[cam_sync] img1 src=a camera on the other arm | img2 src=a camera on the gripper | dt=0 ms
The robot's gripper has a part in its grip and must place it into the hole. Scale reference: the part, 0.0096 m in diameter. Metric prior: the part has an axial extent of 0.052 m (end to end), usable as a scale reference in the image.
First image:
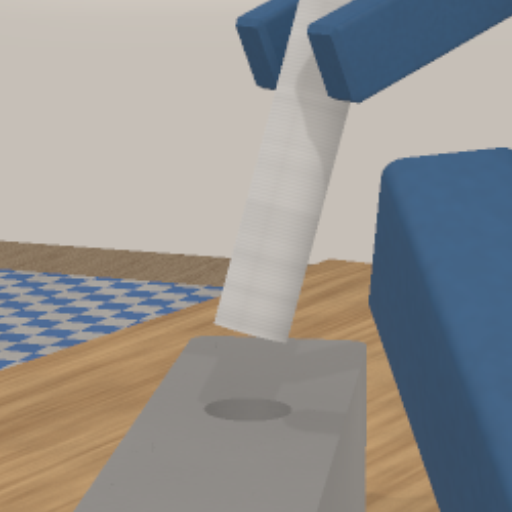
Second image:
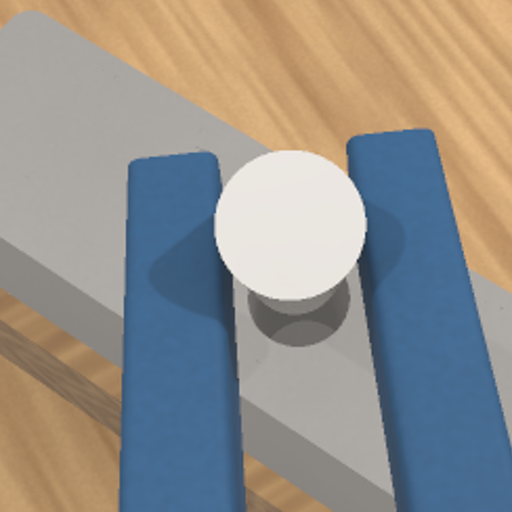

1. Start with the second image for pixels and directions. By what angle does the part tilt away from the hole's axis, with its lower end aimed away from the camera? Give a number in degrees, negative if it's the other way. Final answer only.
+17.7
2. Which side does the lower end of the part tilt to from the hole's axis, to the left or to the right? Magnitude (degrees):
Left, 0.1°
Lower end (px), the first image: (250, 332)
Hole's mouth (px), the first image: (247, 409)
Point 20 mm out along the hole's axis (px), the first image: (247, 257)
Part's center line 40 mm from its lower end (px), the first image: (330, 30)
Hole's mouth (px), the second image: (299, 297)
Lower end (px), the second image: (294, 268)
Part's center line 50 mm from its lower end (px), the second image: (290, 226)
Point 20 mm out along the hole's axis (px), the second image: (291, 229)
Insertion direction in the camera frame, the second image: [0.00, 0.44, 0.90]
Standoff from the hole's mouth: 10.1 mm
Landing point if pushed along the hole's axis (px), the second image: (298, 300)
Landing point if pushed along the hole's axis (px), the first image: (250, 409)
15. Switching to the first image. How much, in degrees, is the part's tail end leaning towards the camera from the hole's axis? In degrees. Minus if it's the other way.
-9.9
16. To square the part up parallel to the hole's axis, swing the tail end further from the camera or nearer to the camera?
Nearer
